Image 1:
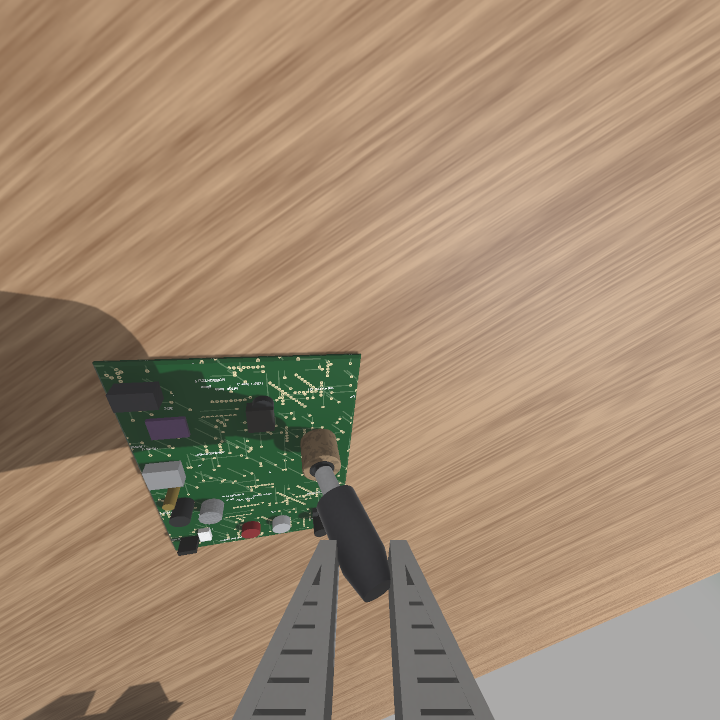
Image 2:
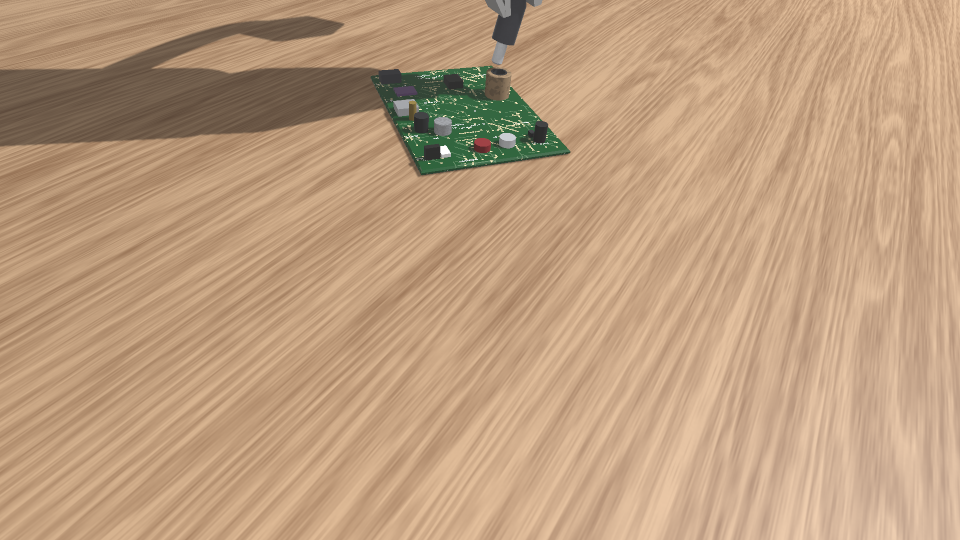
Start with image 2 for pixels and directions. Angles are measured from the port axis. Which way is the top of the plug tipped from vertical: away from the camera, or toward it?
away
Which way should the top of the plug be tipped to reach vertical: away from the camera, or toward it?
toward
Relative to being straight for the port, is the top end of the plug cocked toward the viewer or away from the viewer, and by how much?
Away from the viewer, 8°
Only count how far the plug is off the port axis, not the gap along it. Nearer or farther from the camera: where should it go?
nearer
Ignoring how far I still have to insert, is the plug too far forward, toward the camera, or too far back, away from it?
It's too far back.
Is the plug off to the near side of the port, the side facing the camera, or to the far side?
far
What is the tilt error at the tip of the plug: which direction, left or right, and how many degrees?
Left, 12°
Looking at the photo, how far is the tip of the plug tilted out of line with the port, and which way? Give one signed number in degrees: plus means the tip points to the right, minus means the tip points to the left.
-12°
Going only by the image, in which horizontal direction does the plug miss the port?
Leftward
